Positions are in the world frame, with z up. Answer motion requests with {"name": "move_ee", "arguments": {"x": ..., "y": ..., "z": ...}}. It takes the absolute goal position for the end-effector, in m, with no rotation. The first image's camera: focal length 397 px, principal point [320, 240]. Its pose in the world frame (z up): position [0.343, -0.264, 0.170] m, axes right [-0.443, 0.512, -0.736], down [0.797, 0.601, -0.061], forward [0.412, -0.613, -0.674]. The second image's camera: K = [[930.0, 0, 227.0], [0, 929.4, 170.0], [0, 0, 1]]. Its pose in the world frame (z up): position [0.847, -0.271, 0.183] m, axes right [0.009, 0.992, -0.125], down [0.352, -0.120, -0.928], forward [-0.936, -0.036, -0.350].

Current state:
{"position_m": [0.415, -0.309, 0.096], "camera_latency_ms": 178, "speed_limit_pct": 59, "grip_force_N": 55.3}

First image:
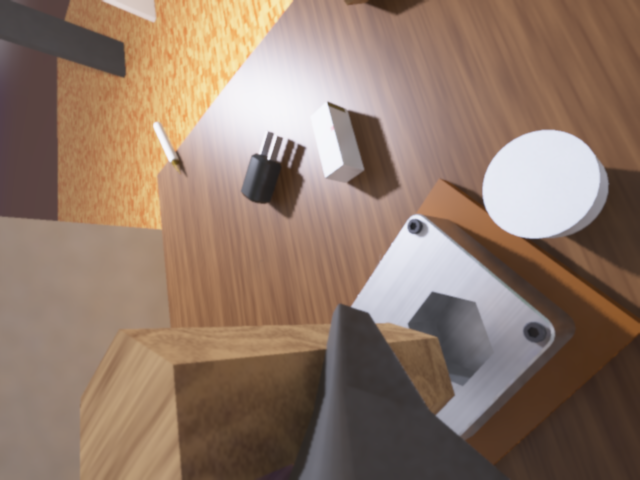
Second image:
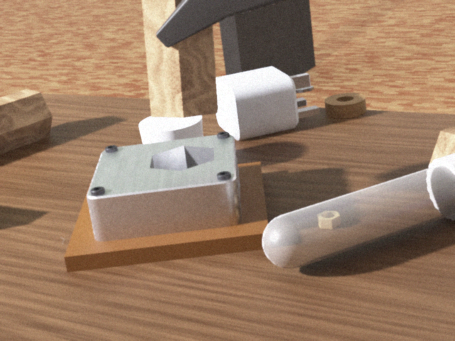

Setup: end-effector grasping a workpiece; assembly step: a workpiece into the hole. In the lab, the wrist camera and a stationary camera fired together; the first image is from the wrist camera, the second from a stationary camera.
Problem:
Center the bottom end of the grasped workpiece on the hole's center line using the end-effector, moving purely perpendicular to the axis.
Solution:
{"name": "move_ee", "arguments": {"x": 0.406, "y": -0.314, "z": 0.096}}
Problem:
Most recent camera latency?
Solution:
178 ms
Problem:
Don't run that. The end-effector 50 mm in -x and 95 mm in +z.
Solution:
{"name": "move_ee", "arguments": {"x": 0.365, "y": -0.309, "z": 0.191}}
